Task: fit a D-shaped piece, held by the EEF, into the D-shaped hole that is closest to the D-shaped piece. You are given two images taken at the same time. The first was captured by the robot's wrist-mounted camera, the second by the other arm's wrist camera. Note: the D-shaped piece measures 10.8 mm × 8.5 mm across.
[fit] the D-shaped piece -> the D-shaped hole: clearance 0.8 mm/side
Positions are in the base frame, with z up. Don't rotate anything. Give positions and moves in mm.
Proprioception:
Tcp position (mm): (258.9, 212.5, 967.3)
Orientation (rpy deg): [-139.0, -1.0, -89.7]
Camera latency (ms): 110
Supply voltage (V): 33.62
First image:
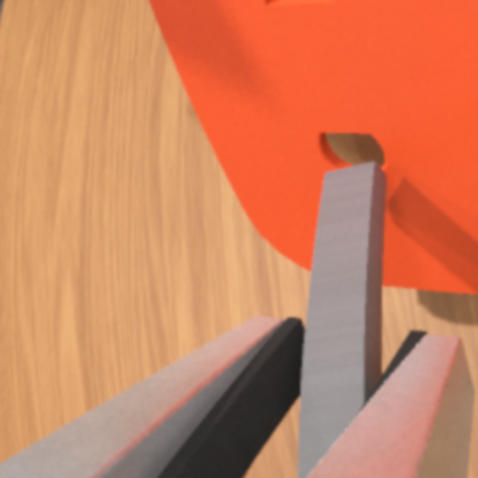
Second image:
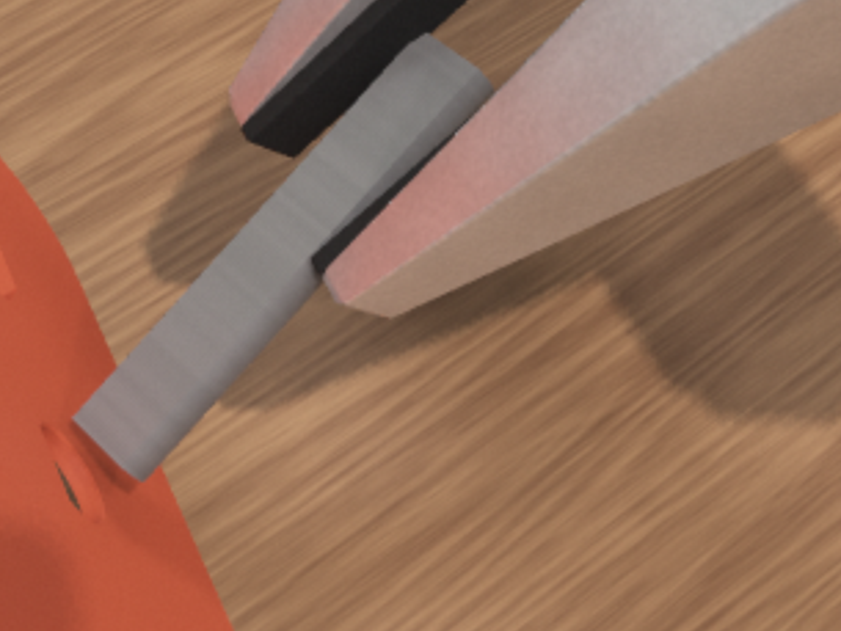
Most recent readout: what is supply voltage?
33.62 V
